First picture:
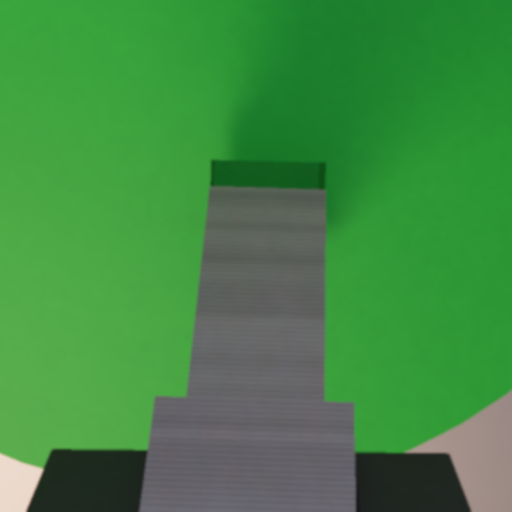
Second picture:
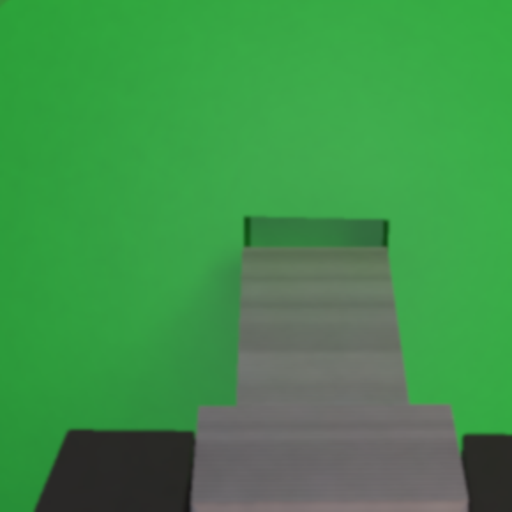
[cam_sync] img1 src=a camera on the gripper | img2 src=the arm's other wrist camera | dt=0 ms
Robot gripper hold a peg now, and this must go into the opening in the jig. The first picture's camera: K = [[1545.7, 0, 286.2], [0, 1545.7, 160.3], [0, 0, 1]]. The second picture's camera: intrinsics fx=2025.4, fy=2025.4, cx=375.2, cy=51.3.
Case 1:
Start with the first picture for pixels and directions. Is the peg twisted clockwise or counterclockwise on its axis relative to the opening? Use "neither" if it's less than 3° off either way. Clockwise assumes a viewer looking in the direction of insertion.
neither
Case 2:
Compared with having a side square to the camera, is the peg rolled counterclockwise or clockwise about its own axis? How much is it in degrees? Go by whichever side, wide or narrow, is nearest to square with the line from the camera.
2° counterclockwise
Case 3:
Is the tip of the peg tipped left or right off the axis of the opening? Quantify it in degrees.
2° right
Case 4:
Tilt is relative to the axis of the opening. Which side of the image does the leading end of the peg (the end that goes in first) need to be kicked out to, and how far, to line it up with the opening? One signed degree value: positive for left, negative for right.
2°
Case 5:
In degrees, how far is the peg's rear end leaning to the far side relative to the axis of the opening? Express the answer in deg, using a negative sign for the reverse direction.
9
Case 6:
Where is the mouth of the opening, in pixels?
[266, 212]
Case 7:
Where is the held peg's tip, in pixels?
[267, 234]
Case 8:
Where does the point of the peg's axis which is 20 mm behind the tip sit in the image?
[258, 379]
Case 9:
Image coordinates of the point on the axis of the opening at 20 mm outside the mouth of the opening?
[267, 320]
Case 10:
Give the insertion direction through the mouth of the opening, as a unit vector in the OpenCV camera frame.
[-0.01, -0.44, 0.90]
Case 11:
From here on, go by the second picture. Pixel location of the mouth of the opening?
[315, 279]
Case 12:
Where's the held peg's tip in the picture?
[314, 313]
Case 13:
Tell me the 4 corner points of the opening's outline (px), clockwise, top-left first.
[244, 216], [389, 219], [384, 341], [243, 338]
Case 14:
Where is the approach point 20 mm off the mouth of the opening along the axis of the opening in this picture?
[311, 436]
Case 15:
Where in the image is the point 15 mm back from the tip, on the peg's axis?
[318, 404]
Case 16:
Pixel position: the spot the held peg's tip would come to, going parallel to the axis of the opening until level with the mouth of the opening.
[315, 280]
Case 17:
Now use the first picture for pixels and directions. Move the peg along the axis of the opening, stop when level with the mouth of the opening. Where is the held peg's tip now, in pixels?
[266, 211]
